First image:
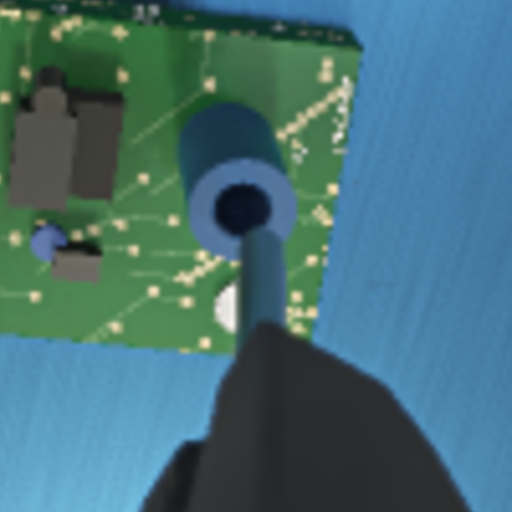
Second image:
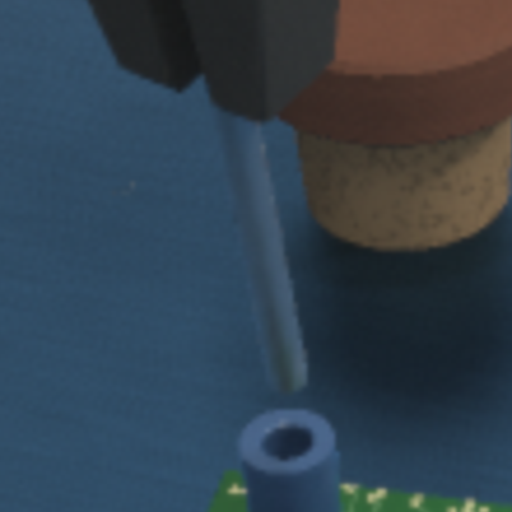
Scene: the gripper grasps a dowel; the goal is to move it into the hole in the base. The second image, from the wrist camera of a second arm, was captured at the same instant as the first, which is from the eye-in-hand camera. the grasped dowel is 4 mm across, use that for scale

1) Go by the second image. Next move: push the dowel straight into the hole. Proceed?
No. Swing the dowel's back end 4 deg right and 5 deg away from the camera, pivoting on its tip. Move the dowel 0.8 mm left and 0.7 mm toward the camera. Then push it straight in.
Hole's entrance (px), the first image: (243, 211)
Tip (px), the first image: (261, 250)
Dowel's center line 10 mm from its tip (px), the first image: (261, 292)
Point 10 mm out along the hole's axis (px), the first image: (254, 253)
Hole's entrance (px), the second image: (286, 440)
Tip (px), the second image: (288, 378)
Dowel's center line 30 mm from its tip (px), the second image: (240, 144)
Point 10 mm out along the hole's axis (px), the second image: (278, 364)
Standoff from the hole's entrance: 7.6 mm
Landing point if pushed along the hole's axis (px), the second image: (294, 435)
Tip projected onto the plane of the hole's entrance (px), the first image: (252, 218)
